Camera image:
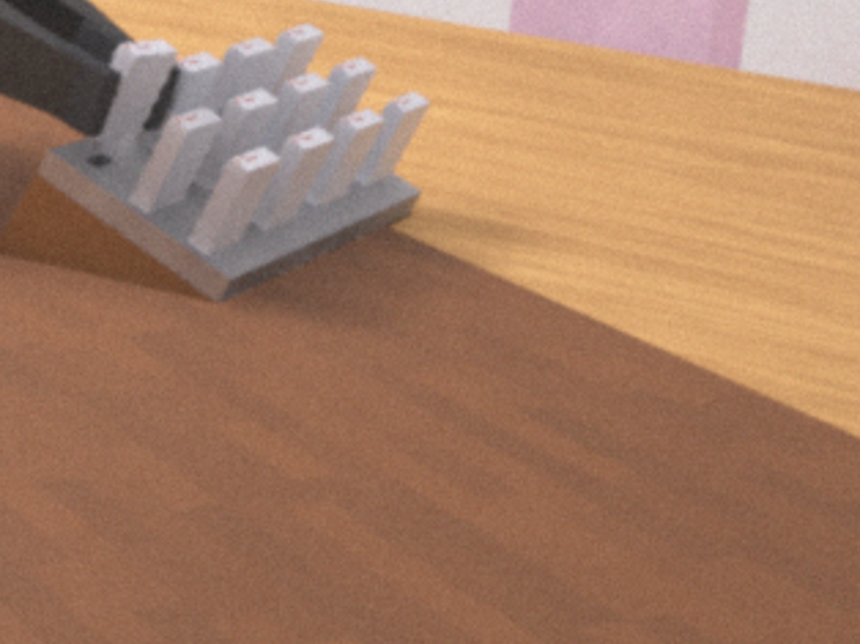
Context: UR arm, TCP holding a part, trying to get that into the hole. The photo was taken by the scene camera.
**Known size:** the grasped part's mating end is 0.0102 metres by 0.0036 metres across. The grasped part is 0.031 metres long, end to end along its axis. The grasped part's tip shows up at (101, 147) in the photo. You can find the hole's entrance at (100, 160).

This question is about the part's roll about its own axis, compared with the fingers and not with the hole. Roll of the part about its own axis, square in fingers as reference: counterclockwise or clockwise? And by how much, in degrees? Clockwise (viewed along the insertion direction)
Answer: Hard to tell from this view: probably between 19 degrees clockwise and 14 degrees counterclockwise. I'd look again from closer, or from another side.
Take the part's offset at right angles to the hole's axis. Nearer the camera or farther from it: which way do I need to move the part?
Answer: Nearer the camera.
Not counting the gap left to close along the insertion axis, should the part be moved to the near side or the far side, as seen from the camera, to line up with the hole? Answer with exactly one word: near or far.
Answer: near
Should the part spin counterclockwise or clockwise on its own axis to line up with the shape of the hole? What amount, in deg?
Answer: Can't tell exactly from this view: somewhere between 6 degrees clockwise and 27 degrees counterclockwise. A closer look or another angle would help.
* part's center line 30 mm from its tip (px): (147, 51)
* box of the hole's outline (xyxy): [86, 153, 113, 167]
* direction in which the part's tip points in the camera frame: [-0.38, 0.81, 0.45]
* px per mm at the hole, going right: 3.8
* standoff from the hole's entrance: 2 mm
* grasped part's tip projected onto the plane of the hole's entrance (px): (98, 154)
